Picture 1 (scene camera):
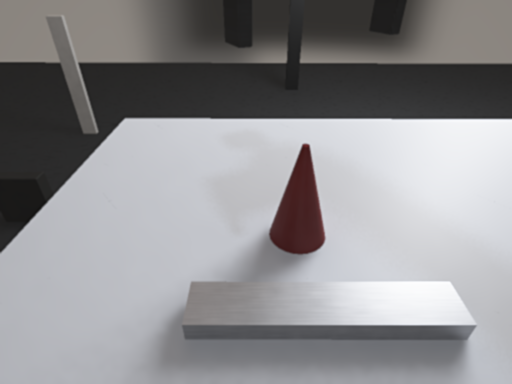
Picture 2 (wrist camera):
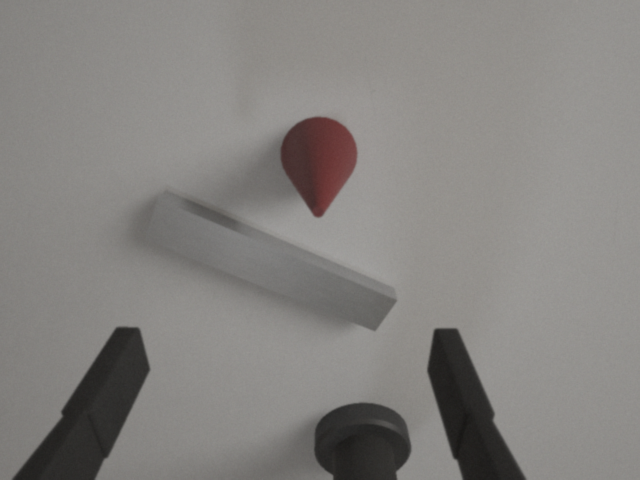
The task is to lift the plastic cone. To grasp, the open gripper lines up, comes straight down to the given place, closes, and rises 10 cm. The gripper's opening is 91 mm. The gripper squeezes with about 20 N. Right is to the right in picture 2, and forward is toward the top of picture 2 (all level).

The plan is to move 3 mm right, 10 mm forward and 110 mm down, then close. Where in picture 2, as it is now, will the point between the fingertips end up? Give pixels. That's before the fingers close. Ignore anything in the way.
(306, 192)

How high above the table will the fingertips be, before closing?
52 mm

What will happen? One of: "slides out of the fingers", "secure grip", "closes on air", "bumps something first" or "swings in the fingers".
secure grip
